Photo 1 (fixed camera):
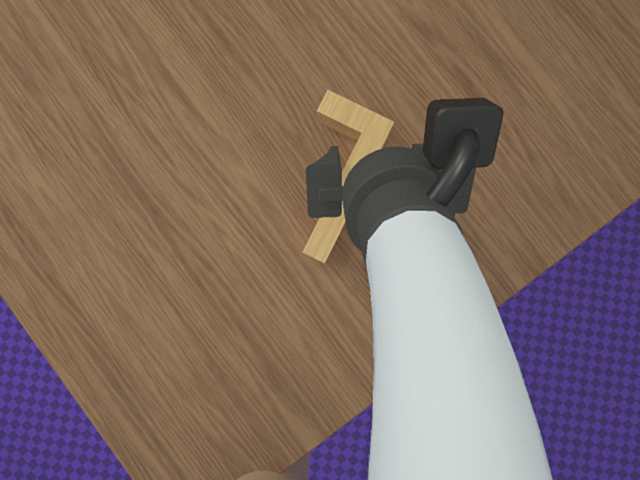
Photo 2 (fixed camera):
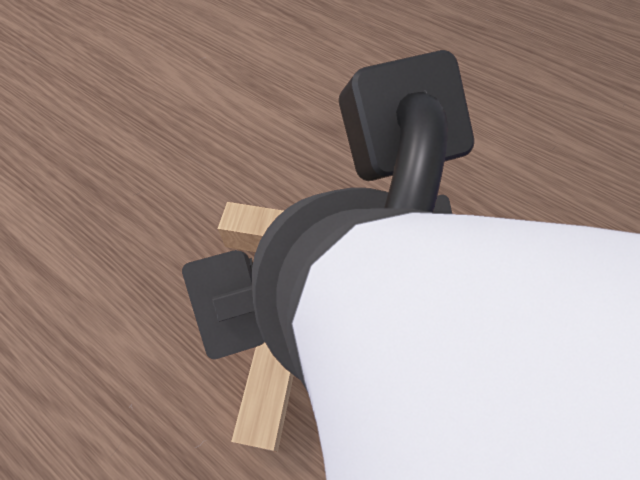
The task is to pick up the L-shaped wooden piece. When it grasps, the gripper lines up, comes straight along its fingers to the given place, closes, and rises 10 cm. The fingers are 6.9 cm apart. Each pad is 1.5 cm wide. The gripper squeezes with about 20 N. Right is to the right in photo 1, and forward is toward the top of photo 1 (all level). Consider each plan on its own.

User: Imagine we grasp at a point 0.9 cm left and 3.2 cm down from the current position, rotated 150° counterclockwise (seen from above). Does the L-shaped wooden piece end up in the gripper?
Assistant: No.

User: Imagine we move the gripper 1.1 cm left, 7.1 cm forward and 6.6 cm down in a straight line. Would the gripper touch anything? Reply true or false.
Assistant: true

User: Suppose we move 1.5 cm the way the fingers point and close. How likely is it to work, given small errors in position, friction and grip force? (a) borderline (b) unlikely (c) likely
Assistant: b

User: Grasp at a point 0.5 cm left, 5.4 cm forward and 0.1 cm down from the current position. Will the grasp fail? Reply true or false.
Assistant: true

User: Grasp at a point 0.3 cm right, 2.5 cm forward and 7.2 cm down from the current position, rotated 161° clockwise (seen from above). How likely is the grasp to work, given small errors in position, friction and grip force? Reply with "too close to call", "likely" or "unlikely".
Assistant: unlikely

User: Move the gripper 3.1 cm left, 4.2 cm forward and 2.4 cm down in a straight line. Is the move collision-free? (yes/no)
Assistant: no

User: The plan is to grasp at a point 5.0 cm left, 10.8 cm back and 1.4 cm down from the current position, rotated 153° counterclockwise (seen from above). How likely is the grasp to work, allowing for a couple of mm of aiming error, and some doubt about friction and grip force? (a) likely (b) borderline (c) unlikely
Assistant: b
